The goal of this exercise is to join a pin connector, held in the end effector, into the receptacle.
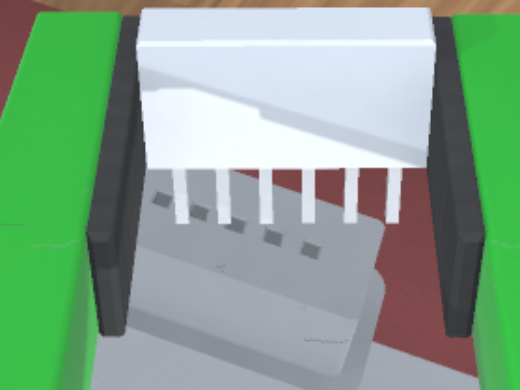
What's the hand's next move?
Tilt the pin connector's rear end 11° right and 2° closer to the camera, pivoting on its leading end. Roll it 15° clockwise, as seen from its rear end. Move the pin connector 5.9 mm left and 3.7 mm farther from the camera. Then slide it straight in.

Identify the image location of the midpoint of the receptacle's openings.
[217, 217]

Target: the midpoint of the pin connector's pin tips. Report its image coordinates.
[287, 218]

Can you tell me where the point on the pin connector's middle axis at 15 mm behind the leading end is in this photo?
[286, 81]

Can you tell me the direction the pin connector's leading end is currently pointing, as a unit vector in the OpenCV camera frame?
[0.00, 0.83, 0.56]

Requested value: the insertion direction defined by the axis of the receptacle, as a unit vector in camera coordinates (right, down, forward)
[-0.18, 0.77, 0.61]

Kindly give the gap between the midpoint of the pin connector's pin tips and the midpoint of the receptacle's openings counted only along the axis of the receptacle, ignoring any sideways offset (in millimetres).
6.4

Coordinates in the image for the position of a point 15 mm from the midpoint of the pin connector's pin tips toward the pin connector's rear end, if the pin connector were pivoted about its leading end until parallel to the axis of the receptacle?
[321, 93]

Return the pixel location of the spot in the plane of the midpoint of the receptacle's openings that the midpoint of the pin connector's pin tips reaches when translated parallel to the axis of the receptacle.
[274, 265]
